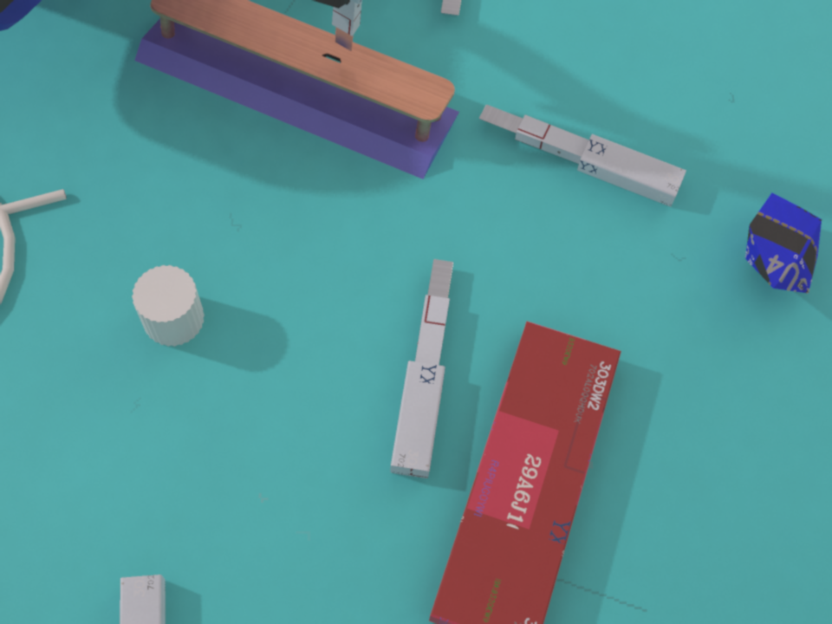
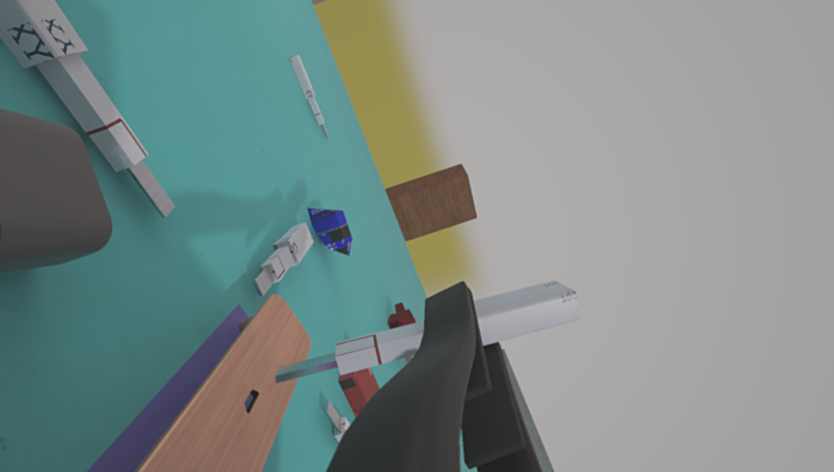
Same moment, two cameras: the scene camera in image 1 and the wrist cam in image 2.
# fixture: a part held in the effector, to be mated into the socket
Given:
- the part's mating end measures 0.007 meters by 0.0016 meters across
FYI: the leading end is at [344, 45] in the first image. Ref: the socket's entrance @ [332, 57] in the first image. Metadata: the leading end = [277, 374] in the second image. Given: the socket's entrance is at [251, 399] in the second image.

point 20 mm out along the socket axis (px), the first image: [335, 14]
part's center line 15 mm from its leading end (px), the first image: [345, 24]
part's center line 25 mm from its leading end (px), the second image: [377, 348]
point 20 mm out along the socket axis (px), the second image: [322, 361]
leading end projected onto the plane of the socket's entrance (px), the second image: [254, 386]
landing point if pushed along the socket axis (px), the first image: [343, 59]
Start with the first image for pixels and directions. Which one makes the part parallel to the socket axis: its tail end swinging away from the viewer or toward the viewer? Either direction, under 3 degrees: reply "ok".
away
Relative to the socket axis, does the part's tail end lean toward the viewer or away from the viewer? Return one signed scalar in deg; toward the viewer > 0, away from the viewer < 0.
+20
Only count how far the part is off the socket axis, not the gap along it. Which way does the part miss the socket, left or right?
right
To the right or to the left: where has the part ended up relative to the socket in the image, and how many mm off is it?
To the right, 4 mm
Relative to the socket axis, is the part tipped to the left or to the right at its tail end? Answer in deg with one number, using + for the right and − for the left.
0
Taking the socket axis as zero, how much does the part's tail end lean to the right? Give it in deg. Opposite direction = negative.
0
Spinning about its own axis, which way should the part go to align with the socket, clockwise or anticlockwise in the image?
It should go anticlockwise.
